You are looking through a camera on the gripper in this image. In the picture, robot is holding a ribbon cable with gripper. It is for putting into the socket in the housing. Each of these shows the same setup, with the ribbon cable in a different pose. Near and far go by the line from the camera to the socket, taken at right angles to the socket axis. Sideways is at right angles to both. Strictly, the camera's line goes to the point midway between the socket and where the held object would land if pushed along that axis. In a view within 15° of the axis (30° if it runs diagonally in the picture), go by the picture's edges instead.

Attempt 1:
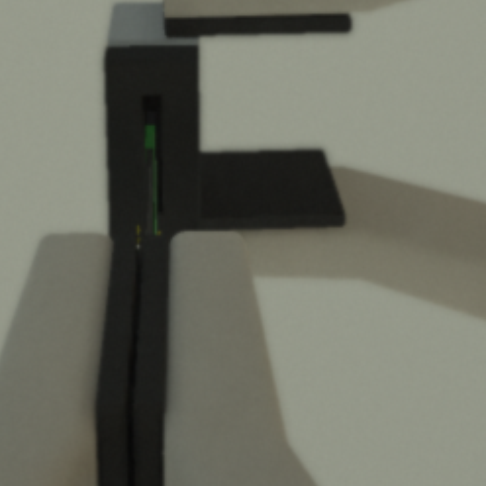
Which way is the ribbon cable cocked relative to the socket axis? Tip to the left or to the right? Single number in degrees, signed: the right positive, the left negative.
0
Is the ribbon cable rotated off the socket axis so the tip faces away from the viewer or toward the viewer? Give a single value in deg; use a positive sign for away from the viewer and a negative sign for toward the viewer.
0
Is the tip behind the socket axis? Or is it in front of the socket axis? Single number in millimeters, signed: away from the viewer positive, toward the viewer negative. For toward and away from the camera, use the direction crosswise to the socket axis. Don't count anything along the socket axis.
0.0
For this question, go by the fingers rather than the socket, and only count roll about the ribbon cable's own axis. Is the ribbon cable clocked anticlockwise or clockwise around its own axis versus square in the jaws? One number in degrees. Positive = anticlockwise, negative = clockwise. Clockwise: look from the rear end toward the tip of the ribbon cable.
0
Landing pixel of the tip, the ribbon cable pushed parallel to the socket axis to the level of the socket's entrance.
(153, 155)
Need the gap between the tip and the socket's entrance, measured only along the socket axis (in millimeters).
3.3

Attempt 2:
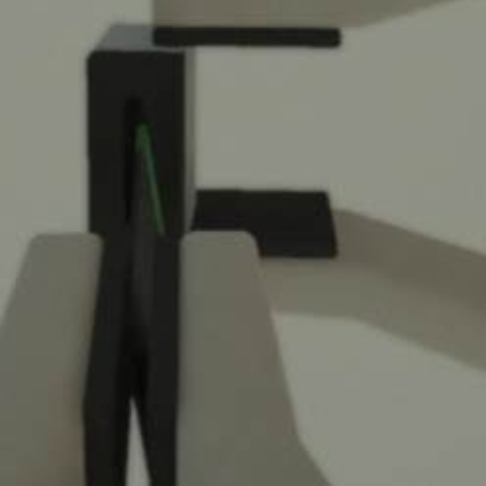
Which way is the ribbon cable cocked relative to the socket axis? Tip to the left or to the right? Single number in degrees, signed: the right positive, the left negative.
-8
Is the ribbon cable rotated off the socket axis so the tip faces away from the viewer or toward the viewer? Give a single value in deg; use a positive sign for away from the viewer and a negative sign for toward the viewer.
-6
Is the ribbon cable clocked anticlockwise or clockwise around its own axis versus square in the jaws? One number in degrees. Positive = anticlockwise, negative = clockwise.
8
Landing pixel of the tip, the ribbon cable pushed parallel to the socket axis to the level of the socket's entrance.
(153, 163)
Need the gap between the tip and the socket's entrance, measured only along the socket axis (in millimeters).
1.5

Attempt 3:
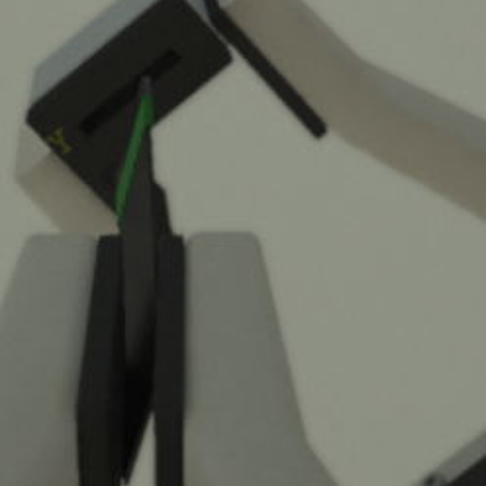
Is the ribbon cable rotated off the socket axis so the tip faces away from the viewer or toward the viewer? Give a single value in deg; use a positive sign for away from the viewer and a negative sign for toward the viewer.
-14
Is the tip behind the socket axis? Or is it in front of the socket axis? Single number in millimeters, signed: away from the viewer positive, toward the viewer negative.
0.1
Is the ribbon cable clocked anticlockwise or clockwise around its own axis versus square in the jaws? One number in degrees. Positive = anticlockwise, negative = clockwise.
-14
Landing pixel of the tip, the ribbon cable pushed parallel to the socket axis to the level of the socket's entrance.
(131, 93)
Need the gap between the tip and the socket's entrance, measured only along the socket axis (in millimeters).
11.8
